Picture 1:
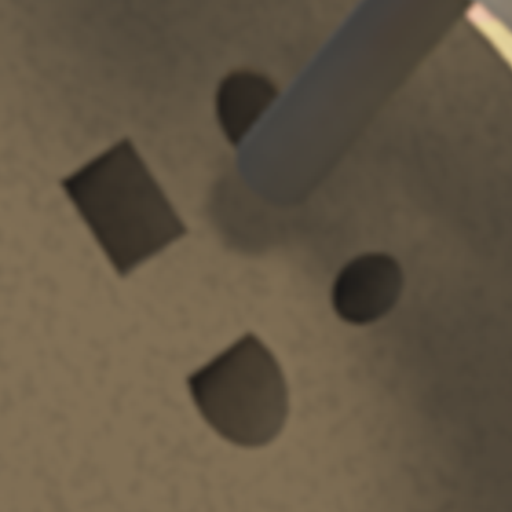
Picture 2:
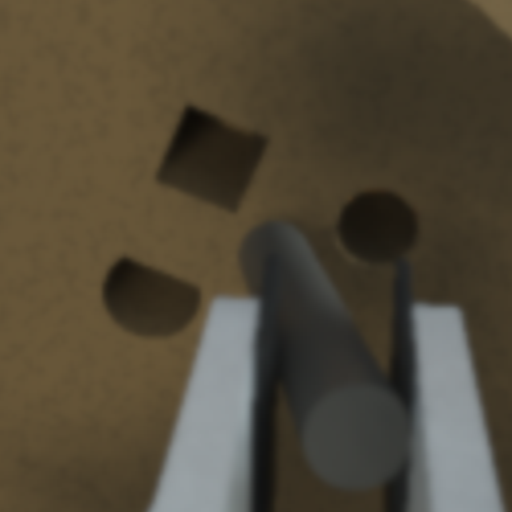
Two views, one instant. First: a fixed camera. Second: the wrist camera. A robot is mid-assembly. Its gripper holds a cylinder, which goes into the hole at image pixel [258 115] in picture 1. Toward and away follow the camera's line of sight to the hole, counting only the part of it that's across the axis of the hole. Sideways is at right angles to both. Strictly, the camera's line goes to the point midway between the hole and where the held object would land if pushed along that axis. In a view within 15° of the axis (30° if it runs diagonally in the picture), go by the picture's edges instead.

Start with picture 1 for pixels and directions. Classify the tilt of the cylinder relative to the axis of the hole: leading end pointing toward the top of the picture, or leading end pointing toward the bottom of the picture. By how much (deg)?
Down, 15 deg
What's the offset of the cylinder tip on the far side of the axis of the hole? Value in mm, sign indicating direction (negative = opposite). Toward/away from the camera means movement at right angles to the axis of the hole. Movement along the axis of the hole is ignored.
-9.7
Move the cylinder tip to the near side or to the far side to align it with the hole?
Far side
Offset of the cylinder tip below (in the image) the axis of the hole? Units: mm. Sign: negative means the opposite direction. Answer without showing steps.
4.8
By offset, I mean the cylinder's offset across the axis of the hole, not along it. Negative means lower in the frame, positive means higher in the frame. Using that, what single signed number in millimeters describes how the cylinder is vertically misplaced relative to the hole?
-4.8 mm
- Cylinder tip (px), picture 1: x=273, y=171
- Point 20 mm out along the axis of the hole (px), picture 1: x=406, y=28
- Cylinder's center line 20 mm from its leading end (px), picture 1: x=396, y=27
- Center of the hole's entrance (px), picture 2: x=377, y=228
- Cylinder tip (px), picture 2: x=273, y=256
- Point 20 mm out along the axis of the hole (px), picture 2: x=379, y=314
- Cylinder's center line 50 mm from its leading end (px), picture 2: x=348, y=417
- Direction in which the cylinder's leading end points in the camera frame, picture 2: [-0.11, -0.15, 0.98]
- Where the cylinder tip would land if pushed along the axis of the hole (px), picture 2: x=277, y=226
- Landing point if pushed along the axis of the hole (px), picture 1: x=217, y=203
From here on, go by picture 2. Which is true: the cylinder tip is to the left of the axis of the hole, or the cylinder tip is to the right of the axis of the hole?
Left
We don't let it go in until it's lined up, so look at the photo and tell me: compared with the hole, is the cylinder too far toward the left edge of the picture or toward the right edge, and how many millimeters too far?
Toward the left edge, 10.8 mm
